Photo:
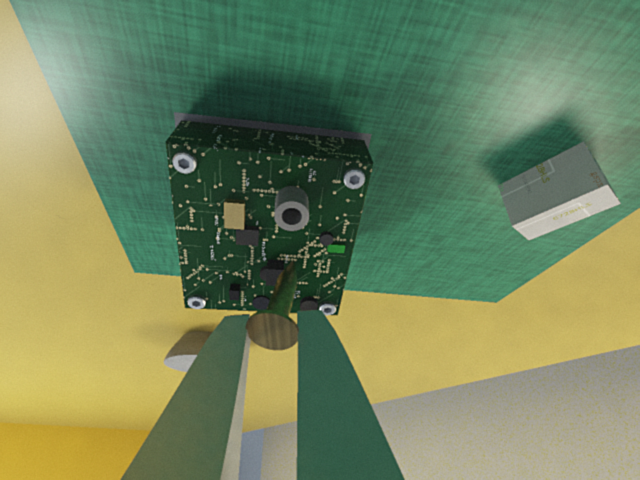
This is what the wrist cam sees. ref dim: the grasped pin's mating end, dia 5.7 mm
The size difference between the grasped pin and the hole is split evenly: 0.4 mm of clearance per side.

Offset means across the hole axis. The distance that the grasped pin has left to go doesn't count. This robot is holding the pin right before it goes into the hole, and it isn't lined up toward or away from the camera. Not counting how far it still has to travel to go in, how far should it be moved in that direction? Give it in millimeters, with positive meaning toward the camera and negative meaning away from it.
+5.4 mm
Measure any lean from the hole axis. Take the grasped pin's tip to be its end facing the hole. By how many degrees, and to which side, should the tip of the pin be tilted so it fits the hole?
10° to the left
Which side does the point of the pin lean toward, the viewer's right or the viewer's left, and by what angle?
The viewer's right, 10°
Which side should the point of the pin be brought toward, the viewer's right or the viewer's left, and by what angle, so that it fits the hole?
The viewer's left, 10°
